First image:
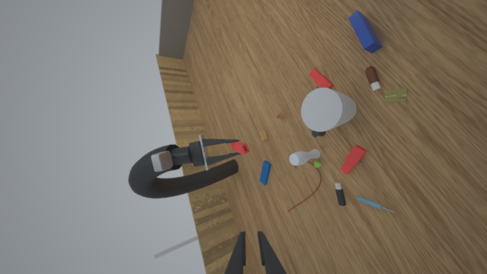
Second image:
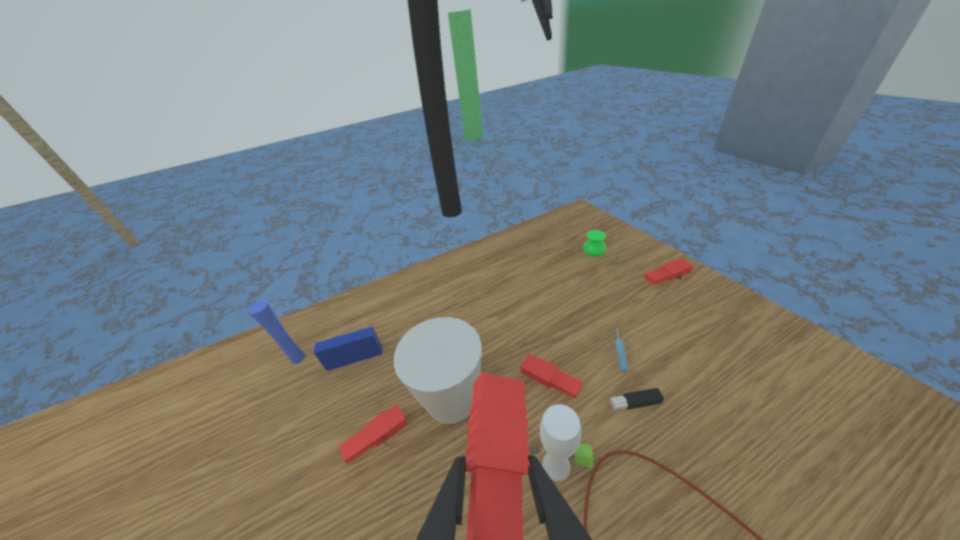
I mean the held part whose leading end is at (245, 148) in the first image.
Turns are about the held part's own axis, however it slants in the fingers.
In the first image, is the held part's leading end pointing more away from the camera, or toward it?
Toward
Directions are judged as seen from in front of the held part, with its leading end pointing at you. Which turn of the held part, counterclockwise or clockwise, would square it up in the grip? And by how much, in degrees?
Clockwise, 19 deg
